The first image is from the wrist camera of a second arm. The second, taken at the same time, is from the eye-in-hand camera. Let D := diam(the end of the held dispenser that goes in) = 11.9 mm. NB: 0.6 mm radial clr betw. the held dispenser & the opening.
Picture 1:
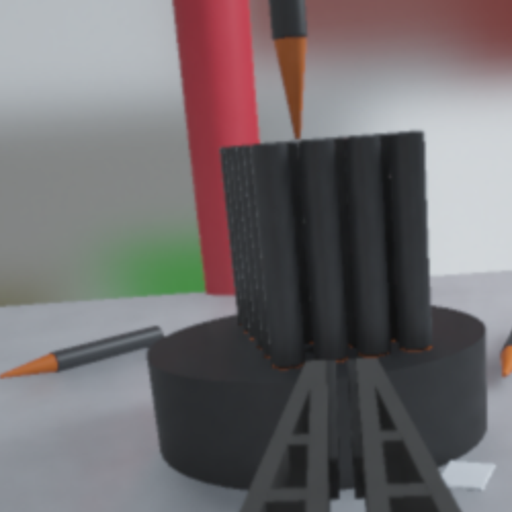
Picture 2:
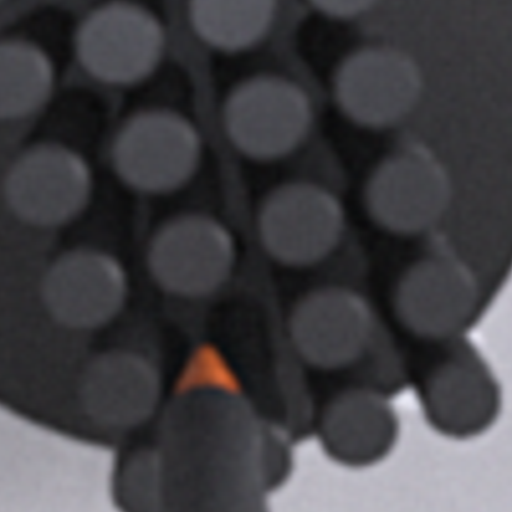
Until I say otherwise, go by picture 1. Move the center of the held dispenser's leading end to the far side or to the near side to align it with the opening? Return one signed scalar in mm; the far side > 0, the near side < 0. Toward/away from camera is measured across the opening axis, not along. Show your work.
Picture 1: tip at [297, 138], opening at [320, 349]
Picture 2: tip at [204, 354], opening at [212, 248]
Let g be the gap along the axis, d the offset away from picture 1's camera, and s the offset to the right in picture 1
s ≈ -2.5 mm
In picture 1 it looks 78.3 mm out along the axis: 0.97 g + 0.24 d = 78.3
In picture 2 it looks 16.0 mm out along the axis: 0.22 g - 0.98 d = 16.0
Solving: g = 80.3 mm, d = 1.7 mm
So: -1.7
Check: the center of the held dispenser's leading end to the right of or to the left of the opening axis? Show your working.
Tip at [297, 138], opening at [320, 349]
Gap along the axis ≈ 80.2 mm
Pushed straight in, it lands at [314, 348]
Its miss has a component of 6.3 px left
Scale that way ≈ 2.5 px/mm
Offset = 6.3 / 2.5 = 2.5 mm
So: left
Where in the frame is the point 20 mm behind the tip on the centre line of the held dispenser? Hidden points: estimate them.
[293, 81]
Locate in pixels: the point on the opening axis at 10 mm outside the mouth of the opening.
[319, 324]
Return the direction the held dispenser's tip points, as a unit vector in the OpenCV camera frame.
[0.08, 0.95, 0.31]
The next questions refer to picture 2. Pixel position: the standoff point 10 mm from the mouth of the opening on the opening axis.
[213, 259]
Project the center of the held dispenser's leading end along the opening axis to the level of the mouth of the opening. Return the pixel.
[198, 241]
